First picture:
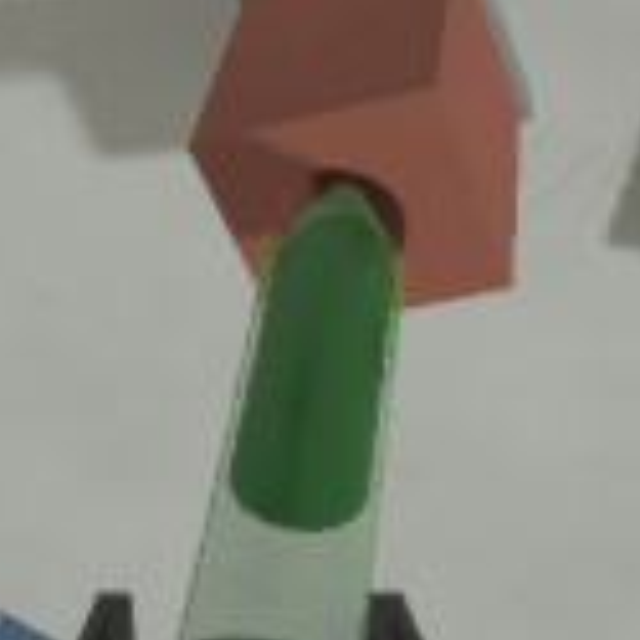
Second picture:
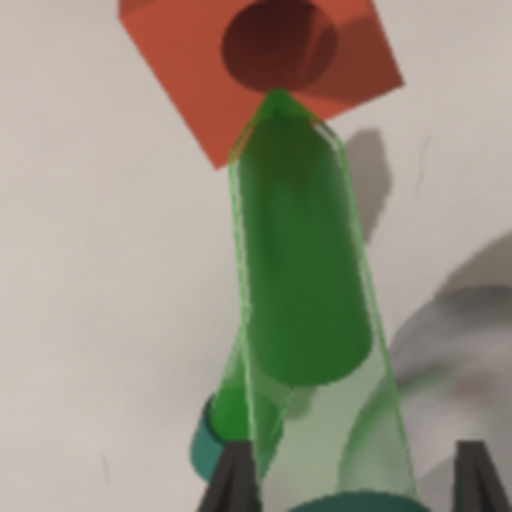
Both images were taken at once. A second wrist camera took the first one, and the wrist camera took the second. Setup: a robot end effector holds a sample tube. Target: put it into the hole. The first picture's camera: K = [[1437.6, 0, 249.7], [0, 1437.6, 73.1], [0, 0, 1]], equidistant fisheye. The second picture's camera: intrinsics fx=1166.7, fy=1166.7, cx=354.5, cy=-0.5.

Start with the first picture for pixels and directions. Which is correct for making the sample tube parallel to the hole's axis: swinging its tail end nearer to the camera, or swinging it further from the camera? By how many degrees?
1 degree further
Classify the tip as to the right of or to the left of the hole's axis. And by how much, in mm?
0.1 mm right
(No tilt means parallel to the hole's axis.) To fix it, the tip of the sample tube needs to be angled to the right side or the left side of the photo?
It needs to be angled to the right side.
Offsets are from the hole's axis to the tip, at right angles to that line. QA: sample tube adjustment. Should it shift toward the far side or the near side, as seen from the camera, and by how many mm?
Far side, 7.7 mm
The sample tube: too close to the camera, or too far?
Too close
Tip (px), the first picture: [345, 198]
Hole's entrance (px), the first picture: [338, 225]
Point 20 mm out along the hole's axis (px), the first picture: [317, 321]
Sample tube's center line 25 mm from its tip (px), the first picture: [325, 321]
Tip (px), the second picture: [277, 99]
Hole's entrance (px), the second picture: [279, 46]
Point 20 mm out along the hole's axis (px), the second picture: [296, 119]
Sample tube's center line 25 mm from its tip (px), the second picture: [293, 203]
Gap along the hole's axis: 3.8 mm
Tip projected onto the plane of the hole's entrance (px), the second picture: [274, 85]
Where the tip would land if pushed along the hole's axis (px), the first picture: [349, 181]
